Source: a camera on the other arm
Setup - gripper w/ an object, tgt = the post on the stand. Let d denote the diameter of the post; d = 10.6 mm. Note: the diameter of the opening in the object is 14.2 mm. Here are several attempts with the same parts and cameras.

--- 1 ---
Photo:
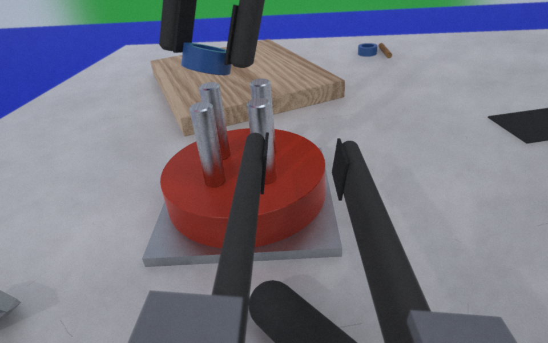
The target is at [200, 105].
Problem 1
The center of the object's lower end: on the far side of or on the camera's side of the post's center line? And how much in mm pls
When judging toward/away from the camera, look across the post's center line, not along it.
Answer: 4.9 mm to the far side

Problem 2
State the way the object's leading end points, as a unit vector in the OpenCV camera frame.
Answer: [-0.20, 0.91, 0.36]

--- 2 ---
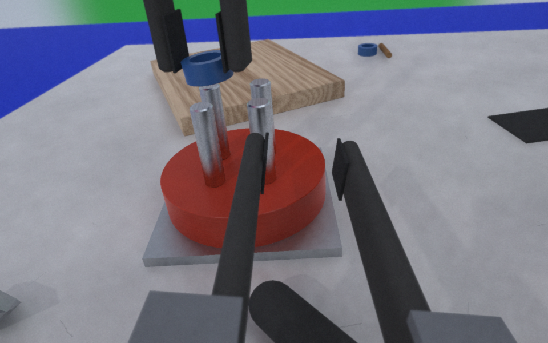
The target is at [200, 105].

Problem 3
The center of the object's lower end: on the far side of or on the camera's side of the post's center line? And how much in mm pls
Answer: 4.4 mm to the far side

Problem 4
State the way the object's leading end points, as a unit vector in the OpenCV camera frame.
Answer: [0.15, 0.84, 0.52]

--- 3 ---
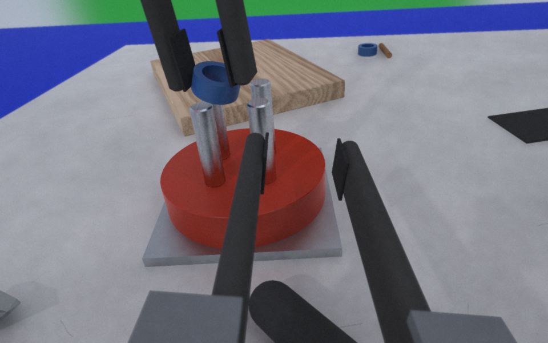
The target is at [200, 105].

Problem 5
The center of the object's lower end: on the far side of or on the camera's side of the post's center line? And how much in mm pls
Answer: 4.8 mm to the far side

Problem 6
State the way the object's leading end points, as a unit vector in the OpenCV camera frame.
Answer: [-0.25, 0.72, 0.65]

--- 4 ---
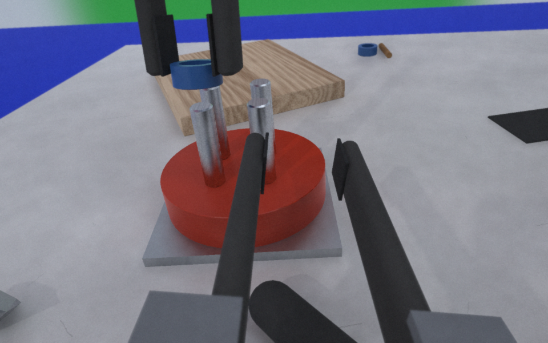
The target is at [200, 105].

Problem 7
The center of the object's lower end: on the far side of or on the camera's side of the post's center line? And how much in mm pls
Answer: 1.1 mm to the camera's side

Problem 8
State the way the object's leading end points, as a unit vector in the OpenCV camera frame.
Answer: [0.04, 0.91, 0.41]

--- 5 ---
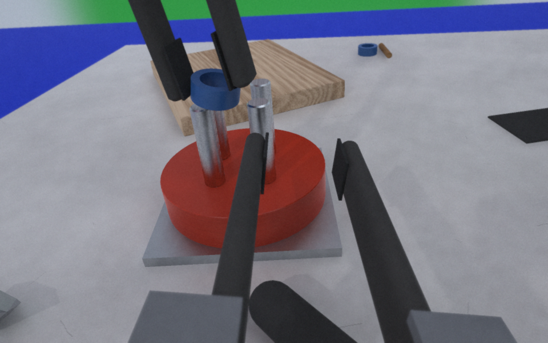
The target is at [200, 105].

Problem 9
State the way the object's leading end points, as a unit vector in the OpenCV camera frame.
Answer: [-0.15, 0.77, 0.62]

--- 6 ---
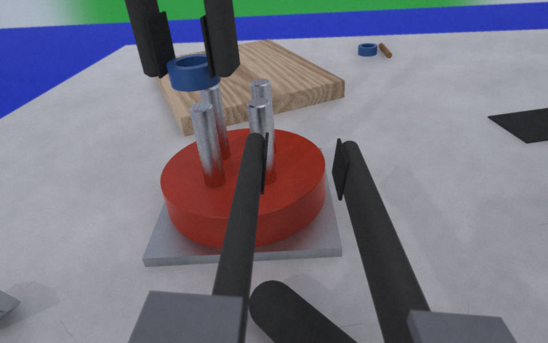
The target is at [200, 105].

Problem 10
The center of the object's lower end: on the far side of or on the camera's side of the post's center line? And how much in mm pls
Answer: 0.0 mm

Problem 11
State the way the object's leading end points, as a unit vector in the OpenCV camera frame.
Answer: [0.07, 0.84, 0.54]

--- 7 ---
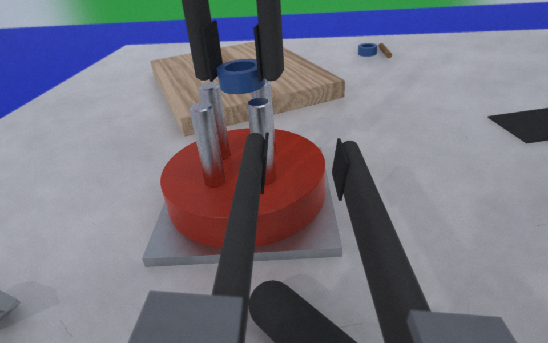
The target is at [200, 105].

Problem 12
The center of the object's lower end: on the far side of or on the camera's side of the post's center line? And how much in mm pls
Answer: 9.3 mm to the far side

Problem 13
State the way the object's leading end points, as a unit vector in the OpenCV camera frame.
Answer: [0.10, 0.83, 0.55]

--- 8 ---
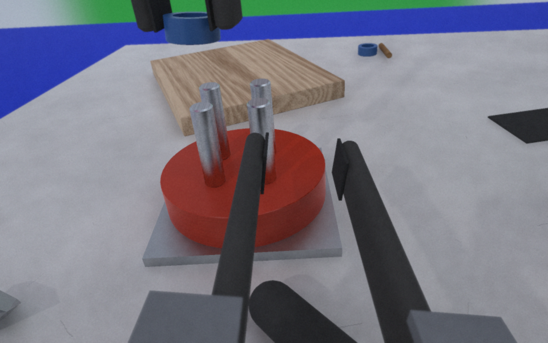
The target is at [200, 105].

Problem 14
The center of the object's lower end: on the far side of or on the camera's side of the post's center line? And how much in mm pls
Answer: 4.0 mm to the camera's side

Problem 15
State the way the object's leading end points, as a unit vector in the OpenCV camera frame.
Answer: [-0.01, 0.87, 0.49]
